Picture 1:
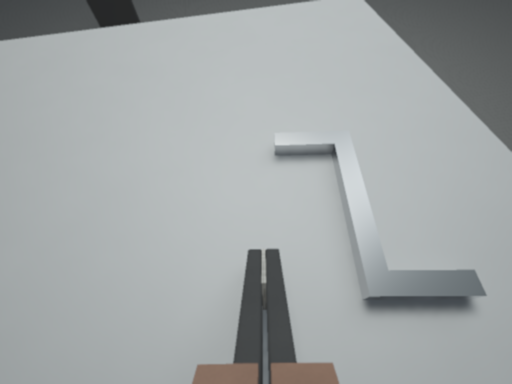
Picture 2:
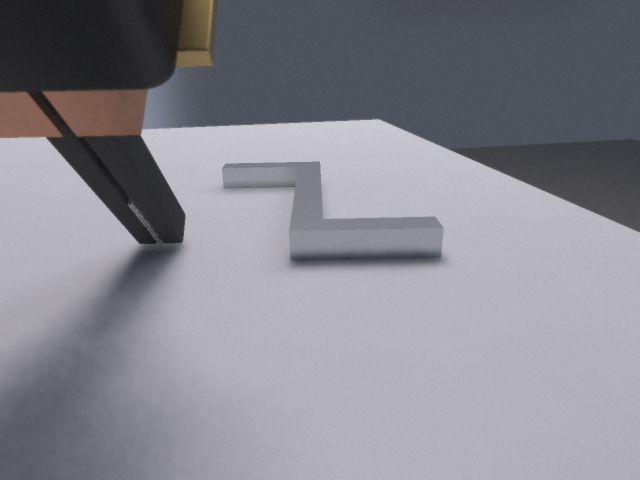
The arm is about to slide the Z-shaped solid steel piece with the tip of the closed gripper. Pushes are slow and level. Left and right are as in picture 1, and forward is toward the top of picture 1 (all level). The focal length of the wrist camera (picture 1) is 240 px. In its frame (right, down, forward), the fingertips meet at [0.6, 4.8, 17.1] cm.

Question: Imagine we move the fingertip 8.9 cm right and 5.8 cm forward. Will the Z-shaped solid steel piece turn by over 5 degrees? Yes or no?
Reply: No

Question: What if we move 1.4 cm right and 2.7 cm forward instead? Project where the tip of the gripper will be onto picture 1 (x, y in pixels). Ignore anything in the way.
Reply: [281, 223]

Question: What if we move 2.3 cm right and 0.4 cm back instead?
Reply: [296, 264]

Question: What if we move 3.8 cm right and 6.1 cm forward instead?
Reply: [308, 186]
